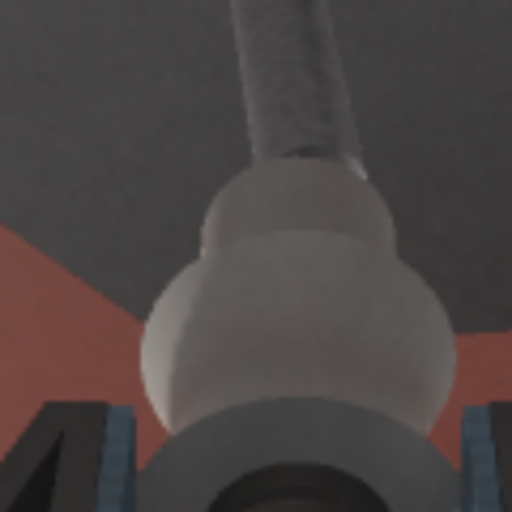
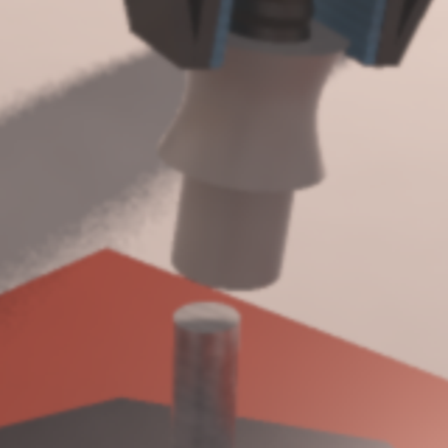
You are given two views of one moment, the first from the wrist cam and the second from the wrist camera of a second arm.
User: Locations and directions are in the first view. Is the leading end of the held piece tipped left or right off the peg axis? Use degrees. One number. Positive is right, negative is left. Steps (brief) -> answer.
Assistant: Leading end at (298,236)
20 mm back along its center line: (298,403)
If it were straight, that would be at (328,410)
The difference has a component of 28.3 px left
At about 14.77 px/mm, that's 28.3 / 14.77 = 1.9 mm
Its back end leans asin(1.9 / 20) = 5° that way, so its leading end points right
Final answer: 5
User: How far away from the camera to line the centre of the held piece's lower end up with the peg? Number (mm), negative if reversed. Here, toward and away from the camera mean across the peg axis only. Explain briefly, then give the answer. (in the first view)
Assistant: The first view: leading end at (298,236), peg at (313,191)
The second view: leading end at (225,267), peg at (207,317)
Let g be the gap along the axis, d the offset away from the first view's camera, and s the offset to the right in the first view
s ≈ -1.8 mm
In the first view it looks 3.2 mm out along the axis: 0.57 g + 0.82 d + 0.01 s = 3.2
In the second view it looks 6.6 mm out along the axis: 0.89 g + 0.37 d - 0.28 s = 6.6
Solving: g = 7.3 mm, d = -1.2 mm
Final answer: 1.2
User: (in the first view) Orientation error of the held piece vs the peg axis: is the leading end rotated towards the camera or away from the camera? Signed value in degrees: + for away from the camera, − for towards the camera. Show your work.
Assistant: Leading end at (298,236)
20 mm back along its center line: (298,403)
If it were straight, that would be at (328,410)
The difference has a component of 10.8 px towards the camera
At about 11.49 px/mm, that's 10.8 / 11.49 = 0.9 mm
Its back end leans asin(0.9 / 20) = 3° that way, so its leading end points away from the camera
Final answer: 3
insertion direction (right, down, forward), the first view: [-0.10, -0.44, 0.89]
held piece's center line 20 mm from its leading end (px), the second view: (247,126)
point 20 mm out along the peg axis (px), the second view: (211,179)
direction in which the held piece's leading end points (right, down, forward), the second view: [-0.19, 0.92, 0.35]
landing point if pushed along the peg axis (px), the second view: (224,317)
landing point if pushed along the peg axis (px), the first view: (289,181)
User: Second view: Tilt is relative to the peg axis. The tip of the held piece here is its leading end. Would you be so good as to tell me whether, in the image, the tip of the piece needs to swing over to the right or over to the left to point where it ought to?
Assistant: It needs to swing 6° over to the right.
